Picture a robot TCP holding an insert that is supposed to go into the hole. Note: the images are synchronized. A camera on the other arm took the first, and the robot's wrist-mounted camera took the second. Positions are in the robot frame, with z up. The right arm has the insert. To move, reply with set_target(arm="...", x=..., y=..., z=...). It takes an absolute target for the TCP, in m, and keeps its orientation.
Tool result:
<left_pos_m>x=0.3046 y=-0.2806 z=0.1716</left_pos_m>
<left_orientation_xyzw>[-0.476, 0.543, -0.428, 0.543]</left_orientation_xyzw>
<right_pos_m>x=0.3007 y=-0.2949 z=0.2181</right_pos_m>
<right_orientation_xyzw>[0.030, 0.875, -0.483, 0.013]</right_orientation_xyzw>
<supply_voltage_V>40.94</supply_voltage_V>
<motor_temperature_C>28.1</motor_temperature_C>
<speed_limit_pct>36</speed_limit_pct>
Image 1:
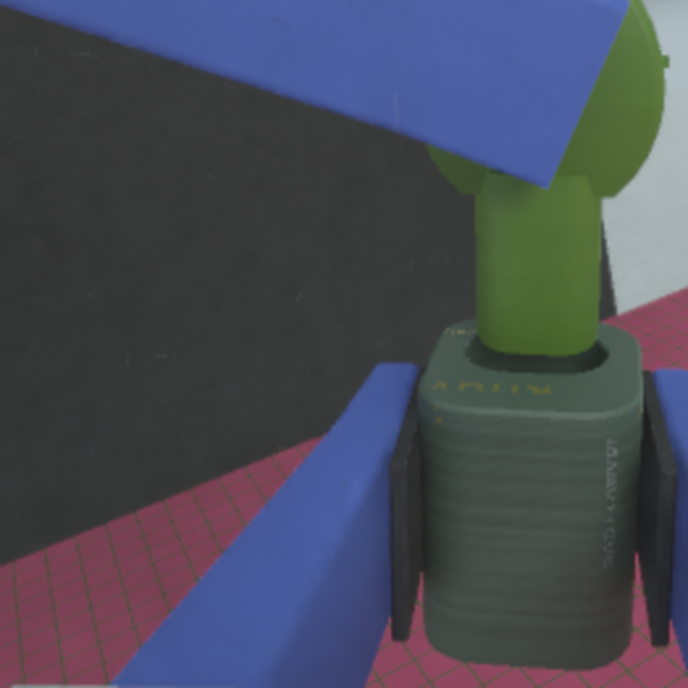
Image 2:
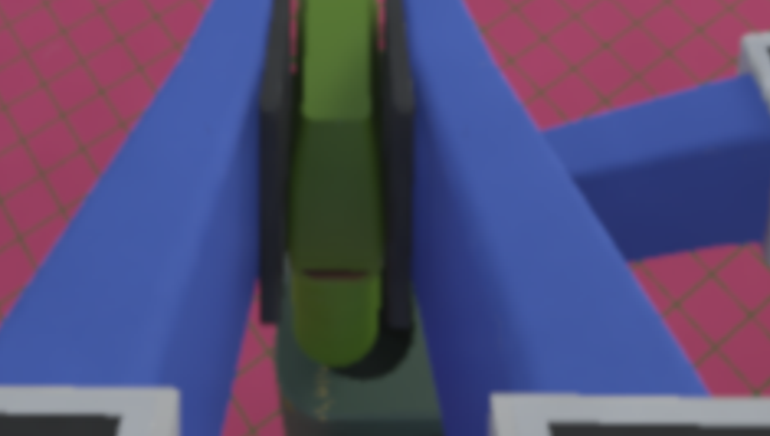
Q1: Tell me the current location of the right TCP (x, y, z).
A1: x=0.3007 y=-0.2949 z=0.2181
